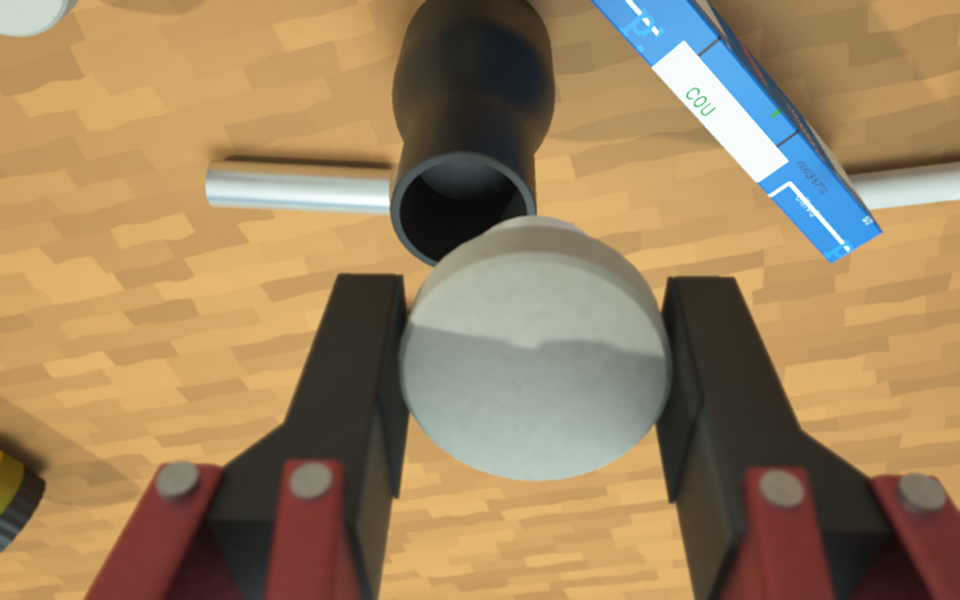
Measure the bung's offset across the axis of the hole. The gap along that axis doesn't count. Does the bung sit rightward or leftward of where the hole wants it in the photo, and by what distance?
Rightward, 14.8 mm

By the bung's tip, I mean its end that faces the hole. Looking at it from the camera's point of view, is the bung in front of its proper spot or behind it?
front

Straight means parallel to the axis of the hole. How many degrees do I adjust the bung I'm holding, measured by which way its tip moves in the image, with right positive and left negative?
-2°

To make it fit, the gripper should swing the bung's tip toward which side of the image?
Left

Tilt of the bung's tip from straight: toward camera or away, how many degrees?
Away, 12°

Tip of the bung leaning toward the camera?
No

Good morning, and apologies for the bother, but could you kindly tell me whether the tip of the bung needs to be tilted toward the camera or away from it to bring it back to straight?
Toward
